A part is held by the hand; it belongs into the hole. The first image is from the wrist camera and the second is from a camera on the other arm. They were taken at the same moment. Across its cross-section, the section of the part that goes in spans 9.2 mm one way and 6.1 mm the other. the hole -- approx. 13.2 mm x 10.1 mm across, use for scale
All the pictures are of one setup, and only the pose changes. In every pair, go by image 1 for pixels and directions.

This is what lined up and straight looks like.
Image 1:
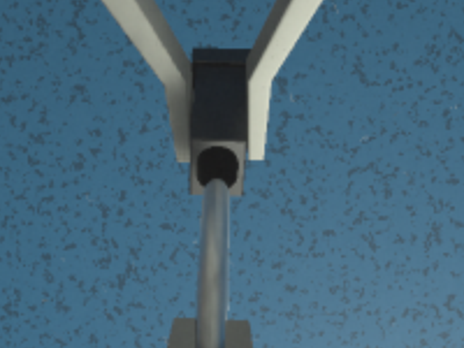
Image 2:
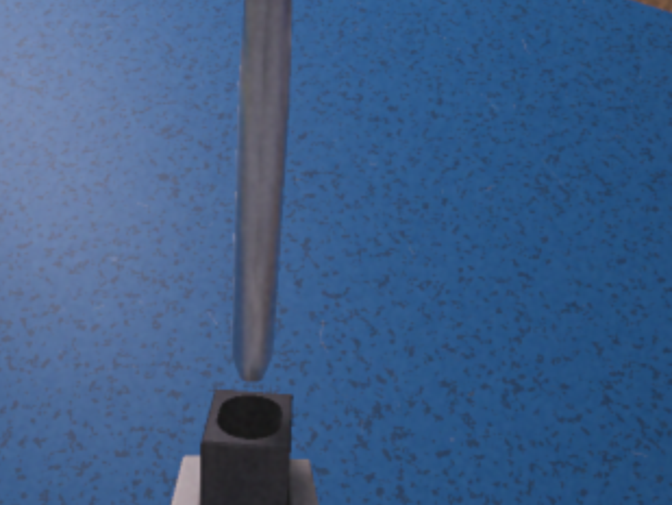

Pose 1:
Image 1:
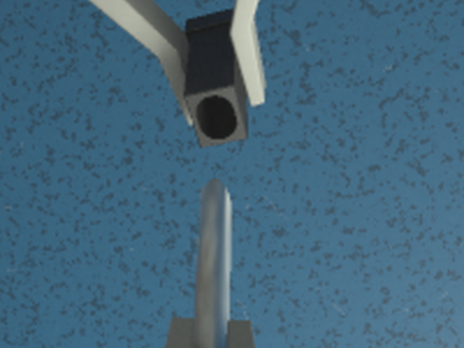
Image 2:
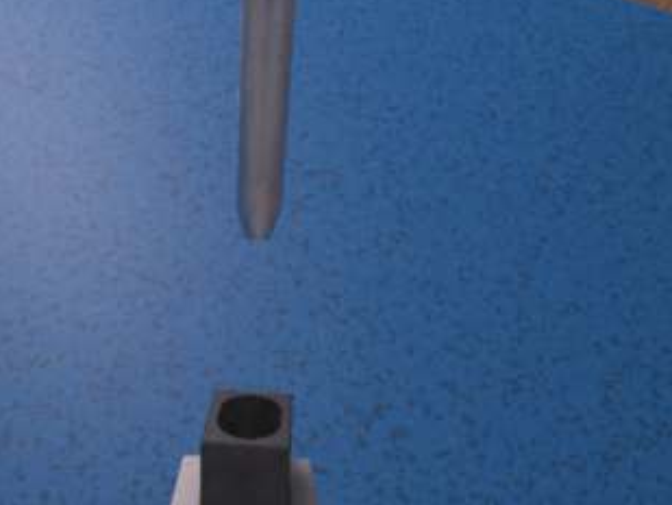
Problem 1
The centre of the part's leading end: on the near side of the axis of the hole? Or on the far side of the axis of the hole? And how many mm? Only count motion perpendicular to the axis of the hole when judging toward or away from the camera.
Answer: 1.8 mm to the far side

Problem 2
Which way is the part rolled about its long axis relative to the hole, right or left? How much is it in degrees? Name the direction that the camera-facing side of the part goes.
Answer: 0°

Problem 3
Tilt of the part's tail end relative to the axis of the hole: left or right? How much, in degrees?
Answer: 0°
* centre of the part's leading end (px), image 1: (216,188)
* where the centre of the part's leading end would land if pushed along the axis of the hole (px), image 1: (218,124)

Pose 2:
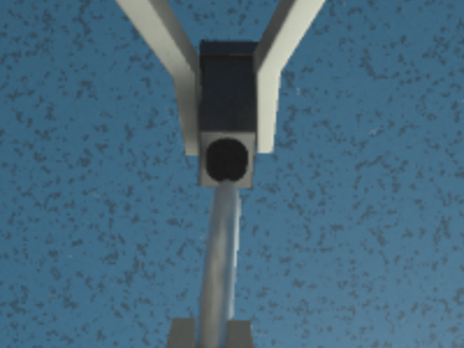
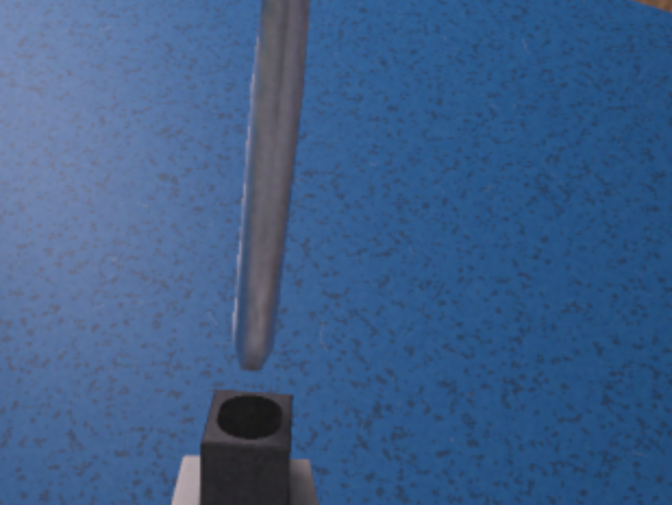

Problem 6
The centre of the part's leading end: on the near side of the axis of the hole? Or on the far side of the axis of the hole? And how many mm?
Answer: 2.3 mm to the far side

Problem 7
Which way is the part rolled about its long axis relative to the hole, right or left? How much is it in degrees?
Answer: 8° left

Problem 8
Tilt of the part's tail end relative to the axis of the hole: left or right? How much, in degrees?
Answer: 3° left
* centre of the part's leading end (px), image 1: (227,189)
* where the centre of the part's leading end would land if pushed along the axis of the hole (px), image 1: (227,169)

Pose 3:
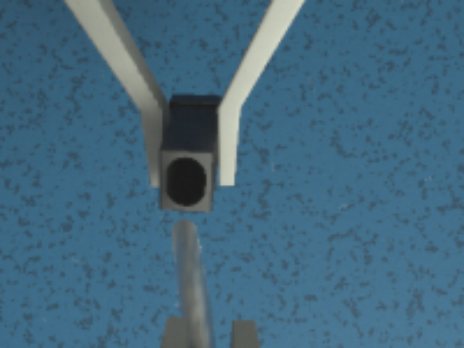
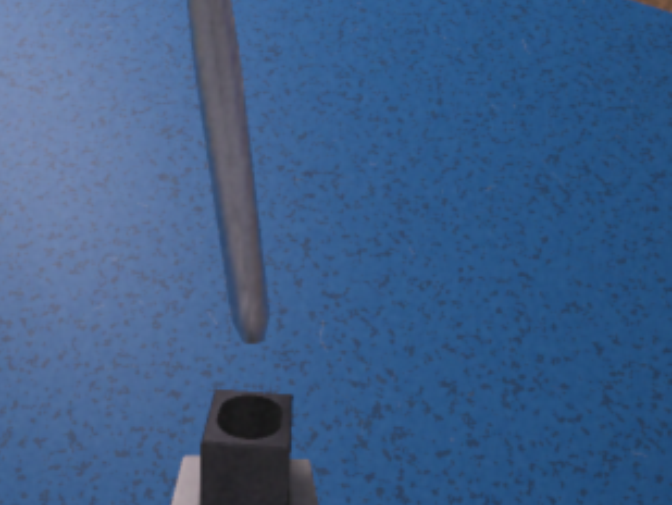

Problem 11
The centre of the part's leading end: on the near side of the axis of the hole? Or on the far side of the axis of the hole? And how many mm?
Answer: 7.9 mm to the far side

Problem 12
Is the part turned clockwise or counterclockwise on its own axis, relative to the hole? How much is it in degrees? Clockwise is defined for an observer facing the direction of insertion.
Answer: 5° counterclockwise

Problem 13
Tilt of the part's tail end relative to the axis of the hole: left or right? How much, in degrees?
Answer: 9° right
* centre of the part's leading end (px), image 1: (183,229)
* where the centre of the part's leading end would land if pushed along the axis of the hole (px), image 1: (187,211)

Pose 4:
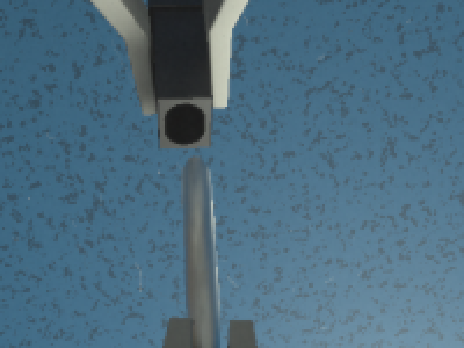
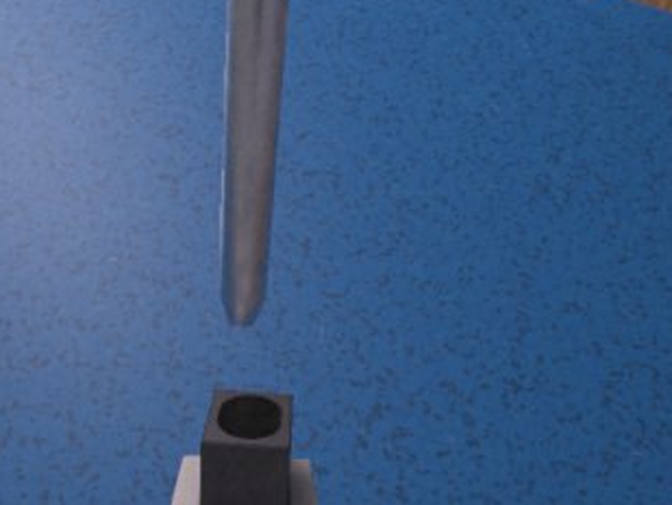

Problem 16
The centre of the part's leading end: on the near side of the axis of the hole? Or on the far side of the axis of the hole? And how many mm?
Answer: 3.9 mm to the near side

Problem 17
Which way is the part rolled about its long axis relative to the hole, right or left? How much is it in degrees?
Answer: 10° left

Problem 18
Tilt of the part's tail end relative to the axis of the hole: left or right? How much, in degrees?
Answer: 1° left
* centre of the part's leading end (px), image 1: (196,165)
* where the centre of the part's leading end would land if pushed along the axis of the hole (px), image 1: (191,111)

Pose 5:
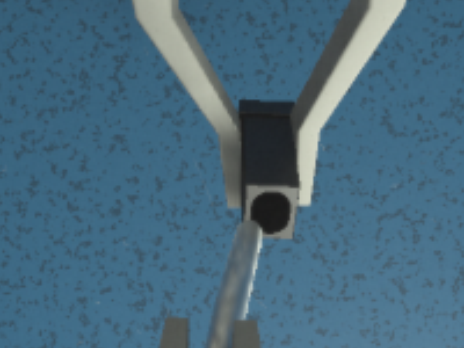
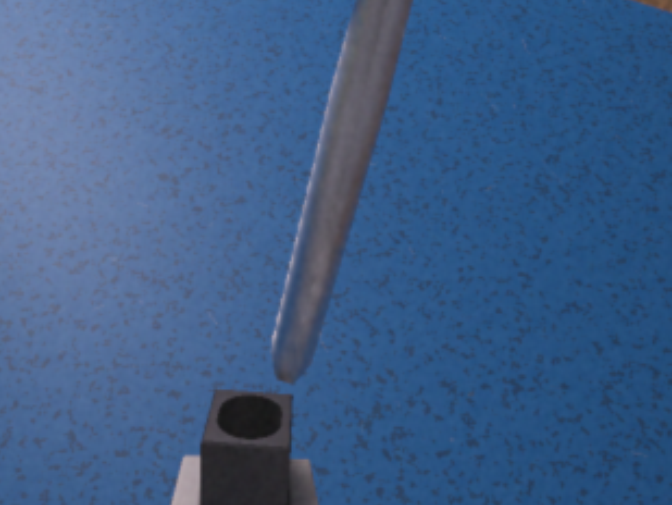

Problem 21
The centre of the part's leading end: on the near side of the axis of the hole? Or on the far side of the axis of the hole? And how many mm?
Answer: 1.3 mm to the near side

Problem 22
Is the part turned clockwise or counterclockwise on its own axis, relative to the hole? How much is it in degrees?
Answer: 0°

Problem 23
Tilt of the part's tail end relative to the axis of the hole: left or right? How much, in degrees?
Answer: 7° left
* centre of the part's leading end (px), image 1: (250,230)
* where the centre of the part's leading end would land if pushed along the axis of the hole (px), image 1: (249,210)
